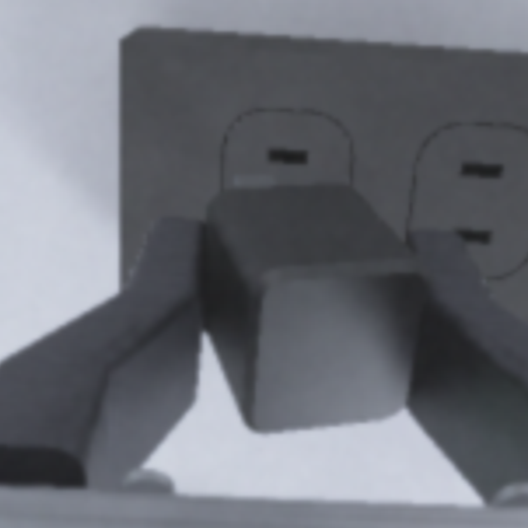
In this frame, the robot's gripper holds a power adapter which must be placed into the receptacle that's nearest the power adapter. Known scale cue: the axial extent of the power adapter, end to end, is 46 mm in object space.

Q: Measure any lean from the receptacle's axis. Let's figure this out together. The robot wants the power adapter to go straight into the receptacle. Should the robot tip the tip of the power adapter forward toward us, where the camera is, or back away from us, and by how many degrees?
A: Back away from us, 3.5 degrees.
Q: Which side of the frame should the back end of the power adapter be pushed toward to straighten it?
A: Left
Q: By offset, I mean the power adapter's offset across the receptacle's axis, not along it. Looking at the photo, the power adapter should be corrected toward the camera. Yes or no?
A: Yes
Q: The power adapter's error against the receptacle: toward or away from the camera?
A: Away
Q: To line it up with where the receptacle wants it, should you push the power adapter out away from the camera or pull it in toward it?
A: Pull in
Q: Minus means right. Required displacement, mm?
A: -5.7 mm
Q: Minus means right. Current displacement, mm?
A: 5.7 mm
